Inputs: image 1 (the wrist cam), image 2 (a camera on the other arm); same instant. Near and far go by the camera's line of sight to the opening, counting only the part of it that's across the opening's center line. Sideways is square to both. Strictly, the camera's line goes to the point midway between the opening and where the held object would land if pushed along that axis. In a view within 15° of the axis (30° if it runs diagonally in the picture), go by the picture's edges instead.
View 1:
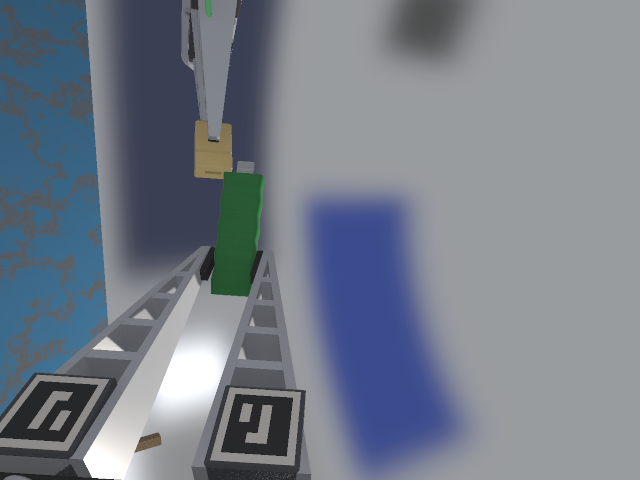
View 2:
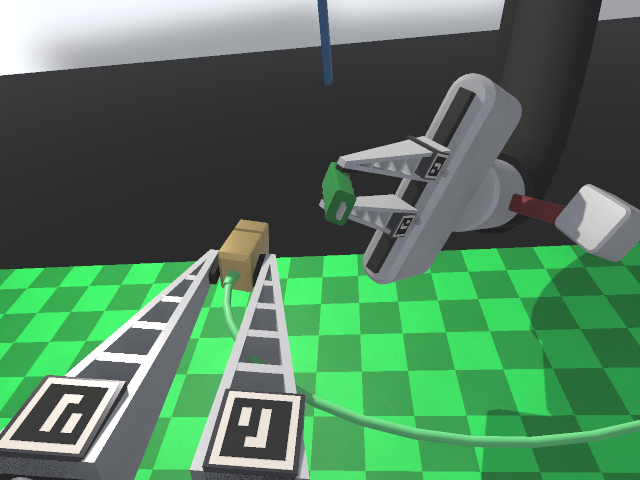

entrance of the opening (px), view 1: (213, 172)
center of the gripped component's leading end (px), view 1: (246, 162)
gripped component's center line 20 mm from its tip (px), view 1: (240, 214)
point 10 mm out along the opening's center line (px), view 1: (213, 193)
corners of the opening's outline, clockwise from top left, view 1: (205, 170), (221, 172), (220, 174), (204, 173)
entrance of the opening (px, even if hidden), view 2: (255, 238)
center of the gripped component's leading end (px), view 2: (341, 213)
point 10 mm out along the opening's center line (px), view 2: (262, 225)
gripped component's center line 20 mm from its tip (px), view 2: (338, 195)
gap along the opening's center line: 11.5 mm
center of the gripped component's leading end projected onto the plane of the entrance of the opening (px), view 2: (337, 228)
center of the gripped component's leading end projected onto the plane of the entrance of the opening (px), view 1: (245, 135)

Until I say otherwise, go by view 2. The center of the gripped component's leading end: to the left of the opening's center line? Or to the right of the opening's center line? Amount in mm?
27.4 mm right

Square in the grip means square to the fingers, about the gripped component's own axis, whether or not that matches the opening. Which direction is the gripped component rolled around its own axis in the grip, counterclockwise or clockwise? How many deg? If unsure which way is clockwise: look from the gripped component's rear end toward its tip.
0 degrees

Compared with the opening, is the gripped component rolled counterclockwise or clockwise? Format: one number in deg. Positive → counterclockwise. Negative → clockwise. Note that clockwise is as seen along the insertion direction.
19

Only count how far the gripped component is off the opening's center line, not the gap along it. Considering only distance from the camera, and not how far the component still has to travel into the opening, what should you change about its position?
Move it farther from the camera

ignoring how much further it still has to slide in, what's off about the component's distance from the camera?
it's too close

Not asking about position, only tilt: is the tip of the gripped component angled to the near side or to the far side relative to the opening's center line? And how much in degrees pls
9 degrees to the near side

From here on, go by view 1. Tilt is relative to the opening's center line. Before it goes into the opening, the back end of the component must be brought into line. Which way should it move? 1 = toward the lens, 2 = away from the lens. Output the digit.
1
